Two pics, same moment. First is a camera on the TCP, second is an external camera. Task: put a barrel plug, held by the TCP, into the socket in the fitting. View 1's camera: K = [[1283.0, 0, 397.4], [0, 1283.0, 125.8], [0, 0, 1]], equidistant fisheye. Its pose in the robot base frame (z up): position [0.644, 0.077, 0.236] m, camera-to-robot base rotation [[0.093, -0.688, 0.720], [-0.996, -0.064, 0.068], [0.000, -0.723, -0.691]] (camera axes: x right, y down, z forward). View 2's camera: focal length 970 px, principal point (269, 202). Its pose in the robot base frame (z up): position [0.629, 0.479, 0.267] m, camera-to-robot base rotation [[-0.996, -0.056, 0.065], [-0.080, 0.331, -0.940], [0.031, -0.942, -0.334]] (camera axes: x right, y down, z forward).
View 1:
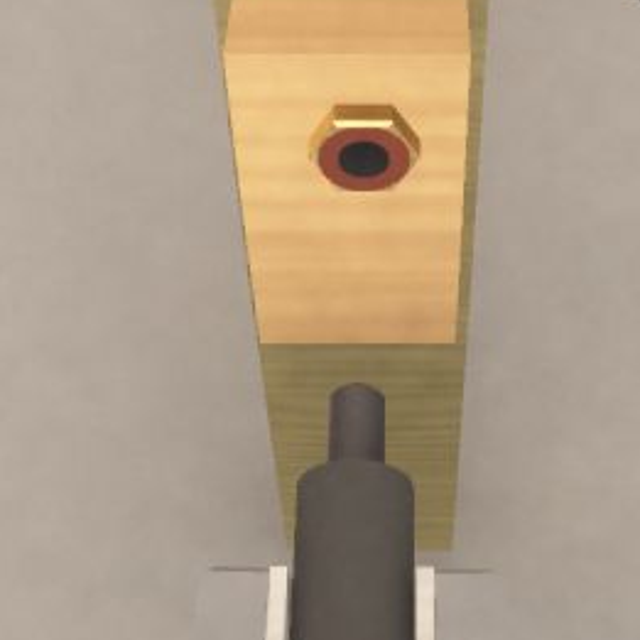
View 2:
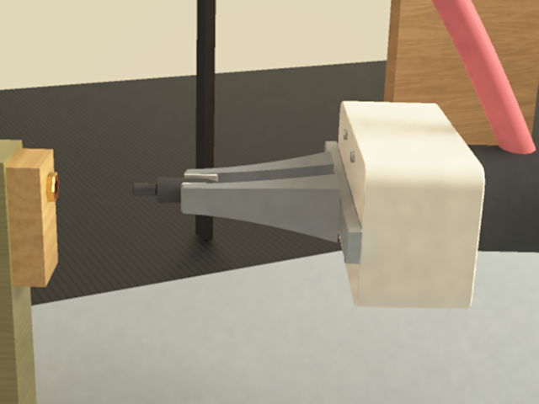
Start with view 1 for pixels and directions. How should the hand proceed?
It's lined up and straight, so guide it straight in.
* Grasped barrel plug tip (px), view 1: (357, 393)
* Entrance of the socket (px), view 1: (363, 159)
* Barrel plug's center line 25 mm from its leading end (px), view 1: (352, 623)
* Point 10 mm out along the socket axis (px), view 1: (362, 223)
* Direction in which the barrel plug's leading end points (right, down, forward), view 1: [0.00, -0.69, 0.72]
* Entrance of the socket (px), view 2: (56, 187)
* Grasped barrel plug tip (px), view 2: (132, 189)
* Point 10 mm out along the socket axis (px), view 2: (79, 187)
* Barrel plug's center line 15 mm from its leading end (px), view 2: (167, 190)
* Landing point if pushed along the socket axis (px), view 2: (56, 187)
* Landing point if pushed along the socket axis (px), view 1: (362, 159)
